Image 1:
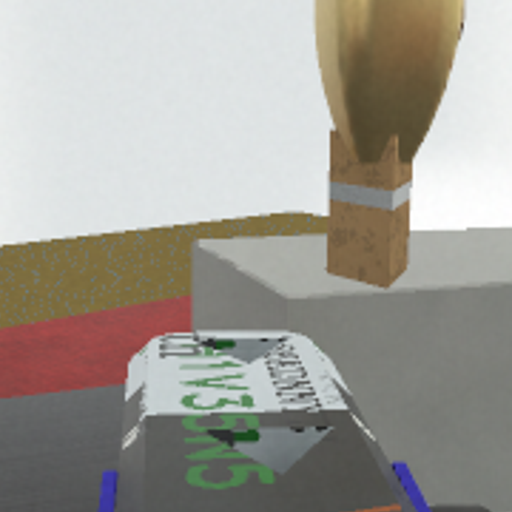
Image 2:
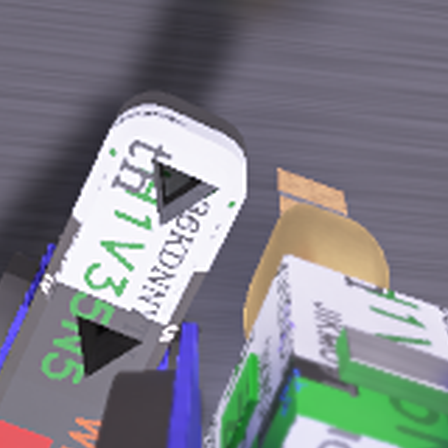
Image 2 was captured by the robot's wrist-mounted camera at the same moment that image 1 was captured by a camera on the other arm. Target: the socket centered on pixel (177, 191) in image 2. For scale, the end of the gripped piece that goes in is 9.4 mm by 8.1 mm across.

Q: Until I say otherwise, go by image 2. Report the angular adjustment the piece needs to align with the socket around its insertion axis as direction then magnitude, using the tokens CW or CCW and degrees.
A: CW 5
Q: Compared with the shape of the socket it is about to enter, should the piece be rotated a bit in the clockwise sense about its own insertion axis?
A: Yes
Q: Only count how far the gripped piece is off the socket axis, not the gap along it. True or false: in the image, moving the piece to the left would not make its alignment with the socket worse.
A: True
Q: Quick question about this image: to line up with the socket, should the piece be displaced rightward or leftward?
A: It should be displaced leftward.
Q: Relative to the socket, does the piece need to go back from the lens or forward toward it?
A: Back from the lens, 1.4 mm.
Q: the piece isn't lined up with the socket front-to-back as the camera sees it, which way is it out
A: forward, toward the camera
